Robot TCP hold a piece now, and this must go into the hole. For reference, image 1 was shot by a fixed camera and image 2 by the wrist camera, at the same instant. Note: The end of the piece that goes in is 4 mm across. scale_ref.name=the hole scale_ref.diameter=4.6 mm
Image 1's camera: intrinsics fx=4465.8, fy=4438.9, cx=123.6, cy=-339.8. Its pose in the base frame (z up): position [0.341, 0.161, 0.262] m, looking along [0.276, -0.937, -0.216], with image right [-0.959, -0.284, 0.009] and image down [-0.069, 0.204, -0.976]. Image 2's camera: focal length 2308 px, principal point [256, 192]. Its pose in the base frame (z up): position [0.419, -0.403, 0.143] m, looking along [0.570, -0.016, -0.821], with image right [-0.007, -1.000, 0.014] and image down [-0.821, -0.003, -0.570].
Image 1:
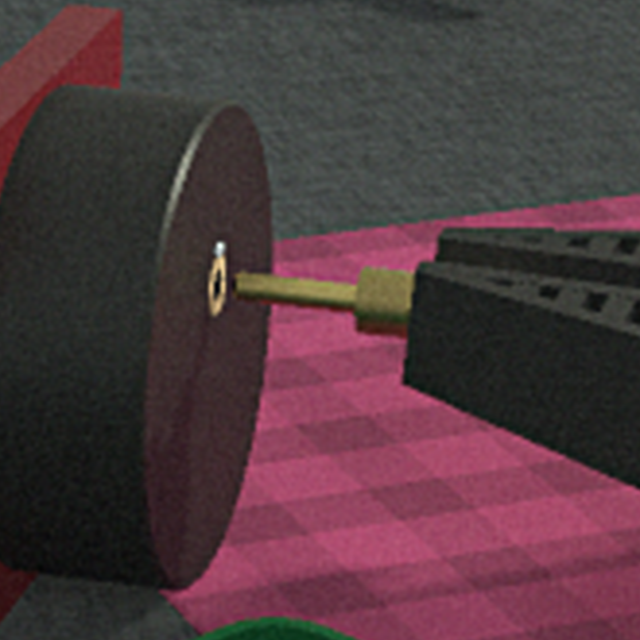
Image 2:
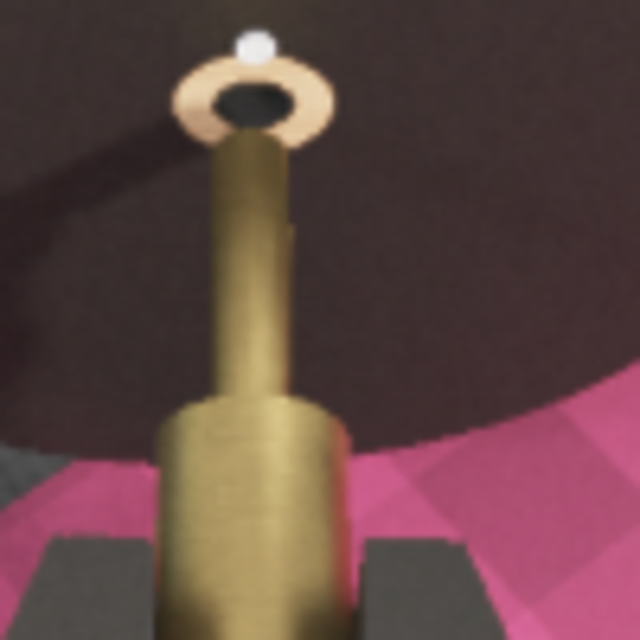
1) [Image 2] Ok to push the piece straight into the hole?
Yes. It's lined up and straight, so push it straight in.
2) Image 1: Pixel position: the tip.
[235, 286]
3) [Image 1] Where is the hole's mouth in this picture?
[217, 284]
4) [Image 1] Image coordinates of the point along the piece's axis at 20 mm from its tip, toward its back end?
[376, 301]
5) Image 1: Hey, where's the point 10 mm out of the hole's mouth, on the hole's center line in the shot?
[287, 292]
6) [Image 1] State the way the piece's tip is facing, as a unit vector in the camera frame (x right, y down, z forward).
[-0.96, -0.07, 0.28]
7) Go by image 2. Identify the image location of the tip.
[250, 142]
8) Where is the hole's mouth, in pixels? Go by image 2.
[253, 104]
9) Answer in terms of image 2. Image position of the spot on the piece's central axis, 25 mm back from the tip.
[253, 574]
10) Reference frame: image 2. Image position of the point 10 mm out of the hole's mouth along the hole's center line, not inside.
[255, 260]
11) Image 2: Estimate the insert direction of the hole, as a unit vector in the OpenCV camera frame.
[-0.01, -0.82, 0.57]
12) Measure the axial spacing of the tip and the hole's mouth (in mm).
2.6 mm
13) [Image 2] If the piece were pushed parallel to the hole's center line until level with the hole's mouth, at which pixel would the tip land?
[250, 102]
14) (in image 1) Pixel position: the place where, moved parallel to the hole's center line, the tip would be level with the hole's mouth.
[217, 284]
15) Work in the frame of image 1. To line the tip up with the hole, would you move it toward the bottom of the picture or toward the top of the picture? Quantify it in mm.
Down, 0.1 mm
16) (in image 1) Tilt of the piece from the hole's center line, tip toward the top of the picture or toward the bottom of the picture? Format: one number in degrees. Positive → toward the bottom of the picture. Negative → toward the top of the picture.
0
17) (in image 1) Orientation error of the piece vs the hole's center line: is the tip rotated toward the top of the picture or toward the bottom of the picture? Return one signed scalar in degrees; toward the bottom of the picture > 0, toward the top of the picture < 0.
0
